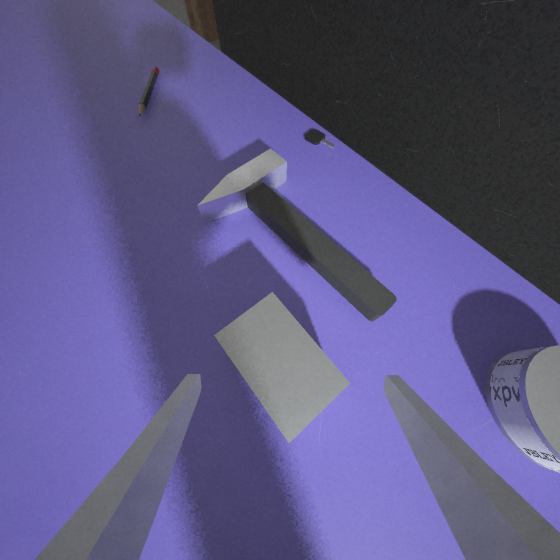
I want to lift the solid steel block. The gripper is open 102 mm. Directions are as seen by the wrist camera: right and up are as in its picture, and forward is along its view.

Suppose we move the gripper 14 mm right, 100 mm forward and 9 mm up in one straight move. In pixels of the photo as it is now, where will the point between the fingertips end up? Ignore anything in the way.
(301, 328)

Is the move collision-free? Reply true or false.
false

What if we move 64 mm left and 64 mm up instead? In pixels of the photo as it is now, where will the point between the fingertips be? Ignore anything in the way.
(177, 266)

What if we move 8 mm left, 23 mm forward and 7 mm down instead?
(278, 377)

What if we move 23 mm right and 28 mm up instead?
(334, 331)

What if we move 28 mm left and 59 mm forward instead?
(254, 350)

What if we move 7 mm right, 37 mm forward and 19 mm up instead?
(300, 332)

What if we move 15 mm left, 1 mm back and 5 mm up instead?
(266, 373)

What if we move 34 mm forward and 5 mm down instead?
(290, 367)

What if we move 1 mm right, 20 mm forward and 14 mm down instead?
(292, 389)
